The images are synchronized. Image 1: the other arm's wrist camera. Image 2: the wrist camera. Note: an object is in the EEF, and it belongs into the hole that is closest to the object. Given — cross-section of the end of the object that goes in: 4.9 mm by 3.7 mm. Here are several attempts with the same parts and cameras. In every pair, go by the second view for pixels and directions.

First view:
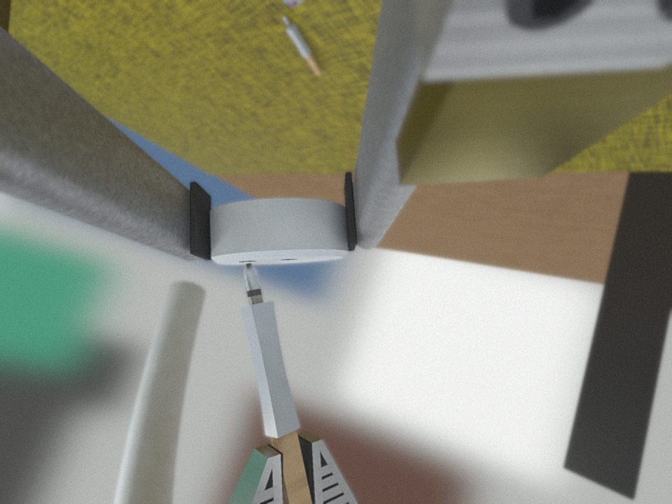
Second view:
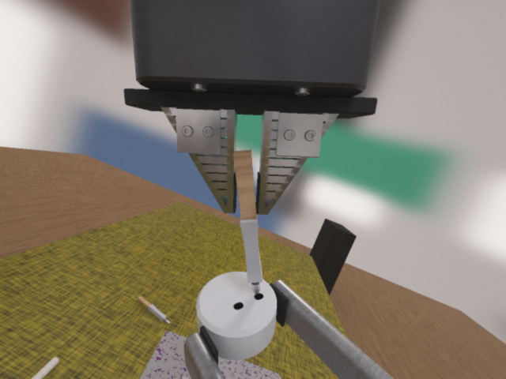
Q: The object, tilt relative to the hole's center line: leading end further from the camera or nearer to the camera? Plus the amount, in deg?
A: Further, 10 degrees
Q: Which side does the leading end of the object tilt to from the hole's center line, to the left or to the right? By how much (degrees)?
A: Right, 5 degrees
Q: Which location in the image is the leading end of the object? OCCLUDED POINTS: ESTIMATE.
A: [256, 292]
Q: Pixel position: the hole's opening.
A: [258, 296]
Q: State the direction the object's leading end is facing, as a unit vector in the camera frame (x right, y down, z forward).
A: [0.09, 0.89, 0.44]

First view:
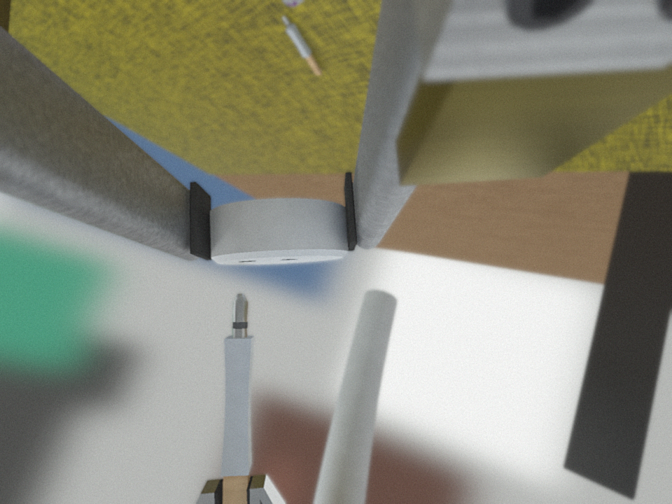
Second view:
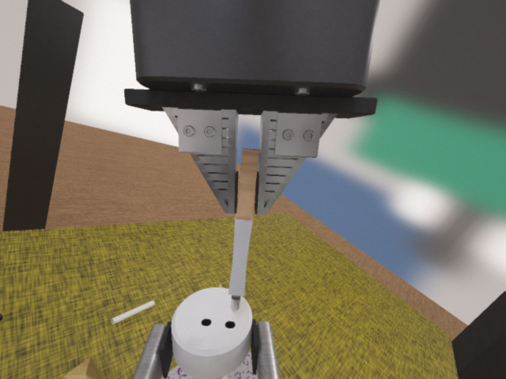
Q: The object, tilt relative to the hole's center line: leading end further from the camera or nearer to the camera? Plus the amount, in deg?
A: 0 degrees
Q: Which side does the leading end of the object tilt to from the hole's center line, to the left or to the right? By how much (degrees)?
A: Left, 3 degrees
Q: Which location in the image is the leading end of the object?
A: [234, 311]
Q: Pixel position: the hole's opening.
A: [230, 324]
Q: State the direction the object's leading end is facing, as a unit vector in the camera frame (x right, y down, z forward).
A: [-0.10, 0.97, 0.24]
